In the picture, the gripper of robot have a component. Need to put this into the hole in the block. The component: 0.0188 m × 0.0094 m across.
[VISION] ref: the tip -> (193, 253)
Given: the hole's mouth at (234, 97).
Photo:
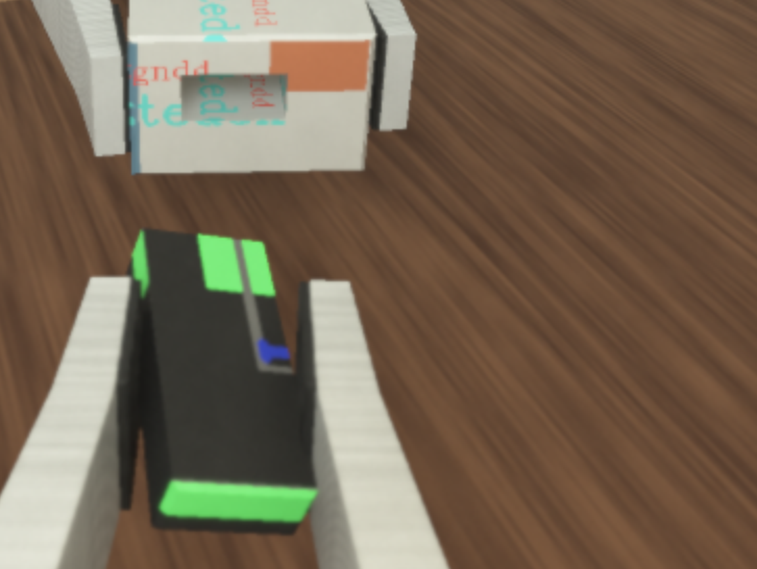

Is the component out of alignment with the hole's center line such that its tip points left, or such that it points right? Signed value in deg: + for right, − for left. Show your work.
Tip at (193, 253)
30 mm back along its center line: (221, 418)
If it were straight, that would be at (199, 403)
The difference has a component of 20.7 px right
At about 7.72 px/mm, that's 20.7 / 7.72 = 2.7 mm
Its rear end leans asin(2.7 / 30) = 5° that way, so its tip points left
=> -5
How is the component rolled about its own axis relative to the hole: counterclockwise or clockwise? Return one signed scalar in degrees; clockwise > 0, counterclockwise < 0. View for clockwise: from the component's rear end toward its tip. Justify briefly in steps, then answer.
Across its tip, its midline runs from (139, 247) to (247, 260)
Matched to the hole, that would run from (137, 258) to (249, 248)
So it's rolled about 16° clockwise
=> 16
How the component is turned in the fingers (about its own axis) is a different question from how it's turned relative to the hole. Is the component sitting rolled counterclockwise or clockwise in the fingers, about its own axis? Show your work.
Across its tip, its midline runs from (139, 247) to (247, 260)
Square in the fingers, that would run from (137, 259) to (249, 248)
So it's rolled about 17° clockwise
=> clockwise
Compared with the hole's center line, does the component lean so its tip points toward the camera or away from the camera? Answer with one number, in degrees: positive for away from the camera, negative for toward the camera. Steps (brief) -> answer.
Tip at (193, 253)
30 mm back along its center line: (221, 418)
If it were straight, that would be at (199, 403)
The difference has a component of 18.0 px away from the camera
At about 5.55 px/mm, that's 18.0 / 5.55 = 3.2 mm
Its rear end leans asin(3.2 / 30) = 6° that way, so its tip points toward the camera
=> -6
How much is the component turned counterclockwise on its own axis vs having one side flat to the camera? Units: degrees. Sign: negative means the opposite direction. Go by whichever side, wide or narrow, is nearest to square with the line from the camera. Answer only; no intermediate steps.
-23
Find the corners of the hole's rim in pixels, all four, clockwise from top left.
(180, 74), (287, 73), (285, 119), (181, 121)
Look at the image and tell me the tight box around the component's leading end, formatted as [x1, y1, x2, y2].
[132, 228, 254, 277]
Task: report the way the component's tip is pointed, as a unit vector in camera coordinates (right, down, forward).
[-0.16, -0.57, 0.81]
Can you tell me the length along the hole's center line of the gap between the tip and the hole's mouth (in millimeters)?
43.7 mm
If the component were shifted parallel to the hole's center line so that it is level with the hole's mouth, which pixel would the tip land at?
(188, 100)
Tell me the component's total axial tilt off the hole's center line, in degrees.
8°
